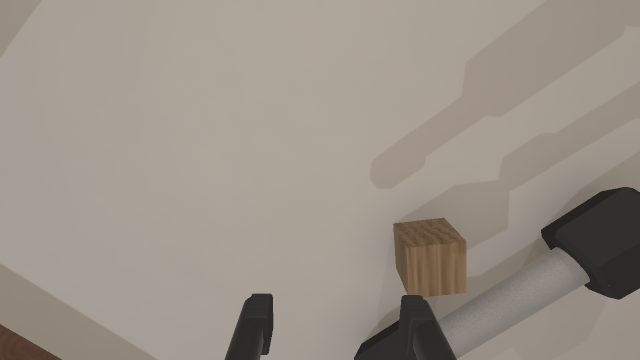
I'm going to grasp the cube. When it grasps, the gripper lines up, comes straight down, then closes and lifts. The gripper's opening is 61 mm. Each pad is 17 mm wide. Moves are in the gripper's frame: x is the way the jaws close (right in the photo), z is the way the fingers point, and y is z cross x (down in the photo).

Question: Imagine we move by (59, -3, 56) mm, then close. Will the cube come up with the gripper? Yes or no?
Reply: Yes
